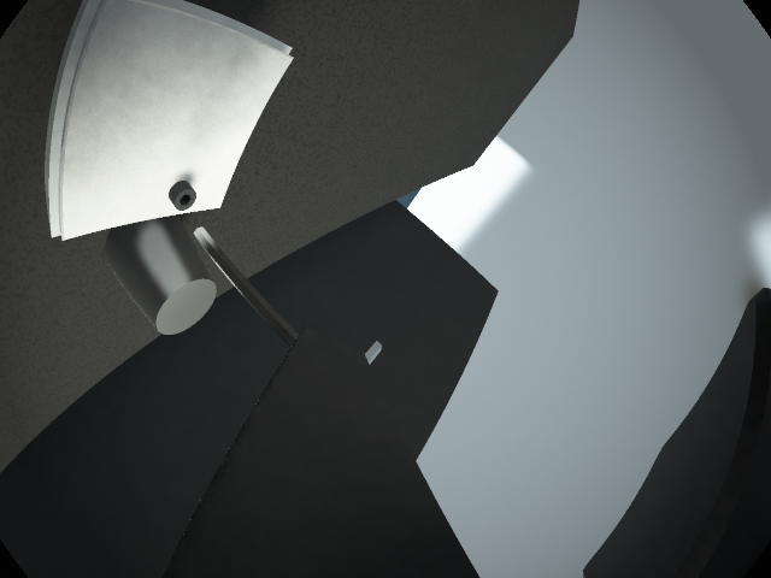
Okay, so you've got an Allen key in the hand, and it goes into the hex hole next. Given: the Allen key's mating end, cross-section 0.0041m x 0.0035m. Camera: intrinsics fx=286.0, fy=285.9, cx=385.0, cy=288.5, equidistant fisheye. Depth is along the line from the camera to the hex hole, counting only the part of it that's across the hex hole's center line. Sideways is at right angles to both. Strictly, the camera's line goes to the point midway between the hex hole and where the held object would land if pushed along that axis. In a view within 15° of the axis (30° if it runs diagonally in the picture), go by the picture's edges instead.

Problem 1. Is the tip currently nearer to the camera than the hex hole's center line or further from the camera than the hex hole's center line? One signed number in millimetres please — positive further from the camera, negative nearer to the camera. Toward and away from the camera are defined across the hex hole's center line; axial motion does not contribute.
-4

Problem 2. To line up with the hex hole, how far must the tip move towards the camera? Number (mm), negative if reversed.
-4

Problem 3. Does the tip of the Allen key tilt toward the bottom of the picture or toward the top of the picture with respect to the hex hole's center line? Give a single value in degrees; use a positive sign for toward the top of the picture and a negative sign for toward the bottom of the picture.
0

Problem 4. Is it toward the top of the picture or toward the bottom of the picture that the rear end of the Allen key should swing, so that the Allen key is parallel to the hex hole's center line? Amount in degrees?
0°

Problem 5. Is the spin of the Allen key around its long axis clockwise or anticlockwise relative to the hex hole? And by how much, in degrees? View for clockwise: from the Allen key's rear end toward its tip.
Can't tell exactly from this view: somewhere between 24° clockwise and 13° anticlockwise. I'd look again from closer, or from another side.

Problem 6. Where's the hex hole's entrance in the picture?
(185, 199)

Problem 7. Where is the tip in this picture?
(198, 231)

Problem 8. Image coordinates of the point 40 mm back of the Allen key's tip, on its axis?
(280, 326)

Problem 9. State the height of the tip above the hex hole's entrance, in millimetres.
19 mm

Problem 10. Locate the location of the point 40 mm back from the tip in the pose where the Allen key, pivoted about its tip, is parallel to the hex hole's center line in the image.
(280, 326)

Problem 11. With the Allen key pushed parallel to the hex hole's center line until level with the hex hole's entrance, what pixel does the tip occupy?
(174, 199)

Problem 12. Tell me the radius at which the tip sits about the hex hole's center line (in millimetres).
5 mm
